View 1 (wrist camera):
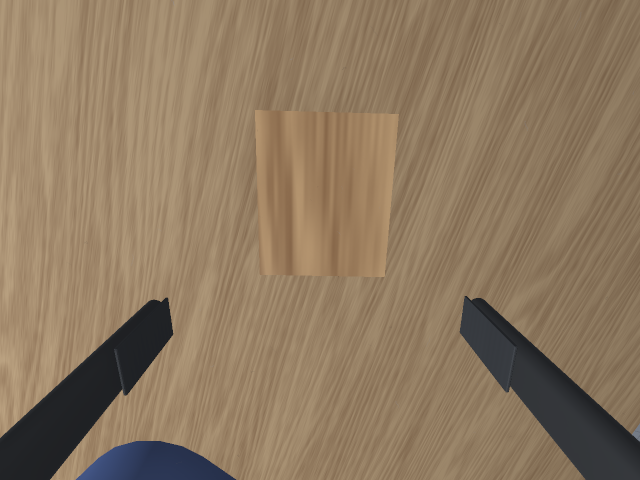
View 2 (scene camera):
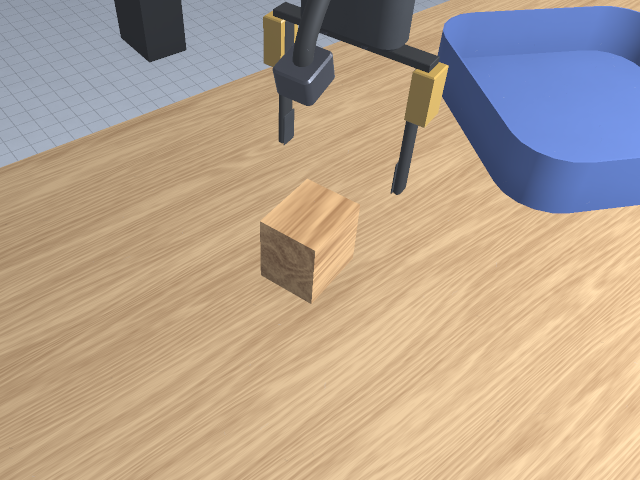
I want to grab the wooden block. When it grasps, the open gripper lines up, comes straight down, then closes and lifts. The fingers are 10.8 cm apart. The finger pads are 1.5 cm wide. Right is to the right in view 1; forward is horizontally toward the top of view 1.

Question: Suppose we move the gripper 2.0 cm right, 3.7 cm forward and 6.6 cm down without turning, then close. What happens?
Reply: It's held firmly, and lifts cleanly.

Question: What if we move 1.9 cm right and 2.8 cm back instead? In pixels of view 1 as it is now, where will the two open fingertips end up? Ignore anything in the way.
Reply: [228, 378] and [501, 376]

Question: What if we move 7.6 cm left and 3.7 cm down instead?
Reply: [45, 277] and [272, 276]

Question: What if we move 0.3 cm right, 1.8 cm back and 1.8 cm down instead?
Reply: [200, 332] and [445, 330]

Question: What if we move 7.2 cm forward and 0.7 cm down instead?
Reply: [152, 109] and [479, 109]

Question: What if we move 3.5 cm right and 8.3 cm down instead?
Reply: [286, 248] and [460, 247]

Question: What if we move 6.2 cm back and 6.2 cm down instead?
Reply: [228, 355] and [405, 354]

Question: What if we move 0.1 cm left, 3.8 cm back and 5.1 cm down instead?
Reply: [217, 331] and [411, 329]

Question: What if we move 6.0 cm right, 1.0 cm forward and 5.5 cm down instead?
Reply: [328, 245] and [531, 244]
